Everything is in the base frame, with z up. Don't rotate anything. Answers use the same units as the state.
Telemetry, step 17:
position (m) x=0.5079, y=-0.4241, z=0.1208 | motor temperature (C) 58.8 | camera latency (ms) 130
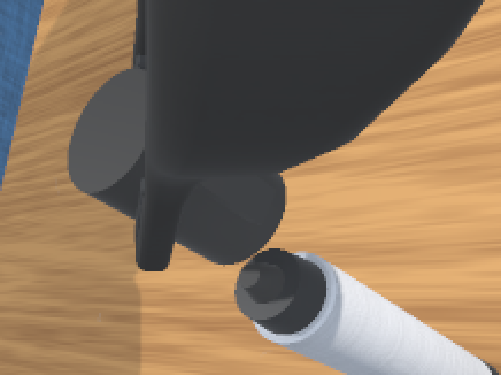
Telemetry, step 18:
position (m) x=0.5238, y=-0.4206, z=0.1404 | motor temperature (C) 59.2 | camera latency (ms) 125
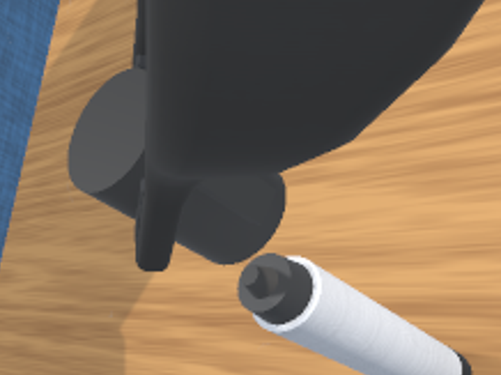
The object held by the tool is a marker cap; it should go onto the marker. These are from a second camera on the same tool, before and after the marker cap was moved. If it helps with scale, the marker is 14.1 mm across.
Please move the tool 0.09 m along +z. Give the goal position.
x=0.5238, y=-0.4206, z=0.2304
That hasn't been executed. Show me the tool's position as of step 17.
x=0.5079, y=-0.4241, z=0.1208
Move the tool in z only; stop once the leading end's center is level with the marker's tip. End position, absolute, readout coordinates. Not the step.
x=0.5238, y=-0.4206, z=0.1188
